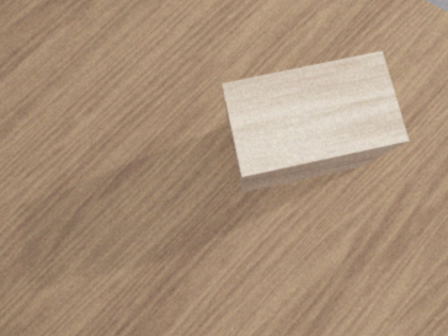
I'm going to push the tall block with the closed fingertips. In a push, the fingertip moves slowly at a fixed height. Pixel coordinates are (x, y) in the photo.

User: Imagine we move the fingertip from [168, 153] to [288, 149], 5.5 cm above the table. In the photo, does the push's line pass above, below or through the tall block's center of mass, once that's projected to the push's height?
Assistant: Below it

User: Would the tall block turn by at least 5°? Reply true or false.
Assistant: true
